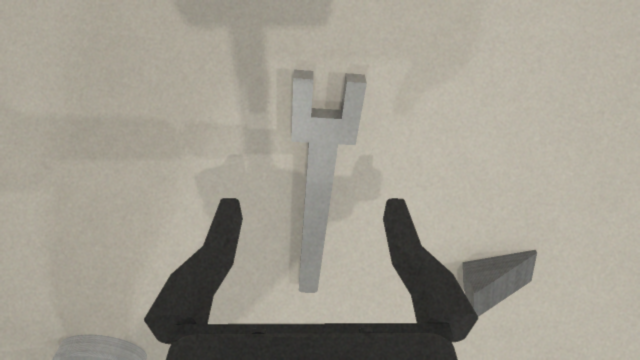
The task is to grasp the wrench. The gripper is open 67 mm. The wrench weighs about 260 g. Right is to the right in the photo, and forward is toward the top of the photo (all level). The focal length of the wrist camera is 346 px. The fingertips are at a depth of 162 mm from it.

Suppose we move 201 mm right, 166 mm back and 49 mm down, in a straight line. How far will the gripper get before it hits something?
About 204 mm
